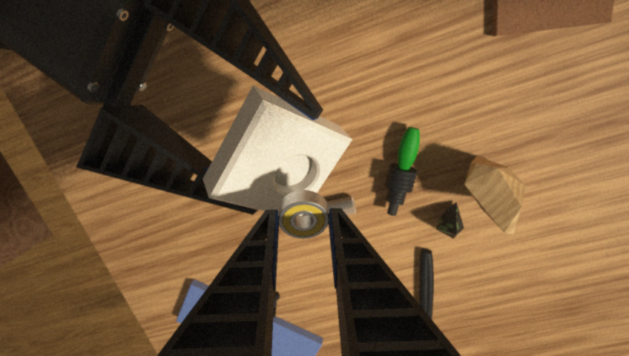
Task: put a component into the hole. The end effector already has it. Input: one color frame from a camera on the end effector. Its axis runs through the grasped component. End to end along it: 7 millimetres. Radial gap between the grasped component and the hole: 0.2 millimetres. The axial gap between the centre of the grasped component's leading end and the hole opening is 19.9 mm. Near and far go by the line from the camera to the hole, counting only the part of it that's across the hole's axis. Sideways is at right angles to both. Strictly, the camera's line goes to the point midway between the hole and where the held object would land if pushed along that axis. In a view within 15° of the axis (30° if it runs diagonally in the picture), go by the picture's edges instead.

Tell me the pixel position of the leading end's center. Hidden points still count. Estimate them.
(303, 209)

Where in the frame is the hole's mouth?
(297, 176)

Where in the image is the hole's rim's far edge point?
(305, 190)

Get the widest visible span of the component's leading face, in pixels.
49 px

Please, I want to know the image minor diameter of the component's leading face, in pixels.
37 px

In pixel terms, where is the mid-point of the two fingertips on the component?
(303, 216)

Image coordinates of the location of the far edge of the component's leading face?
(312, 225)

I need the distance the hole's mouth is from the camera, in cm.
17.0 cm

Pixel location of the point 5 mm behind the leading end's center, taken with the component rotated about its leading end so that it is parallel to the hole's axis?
(308, 217)

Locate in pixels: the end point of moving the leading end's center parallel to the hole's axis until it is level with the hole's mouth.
(286, 181)

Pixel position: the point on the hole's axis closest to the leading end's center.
(314, 203)

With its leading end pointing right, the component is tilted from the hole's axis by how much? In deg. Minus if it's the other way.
19

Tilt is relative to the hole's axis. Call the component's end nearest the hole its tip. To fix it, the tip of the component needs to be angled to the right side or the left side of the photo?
It needs to be angled to the left side.
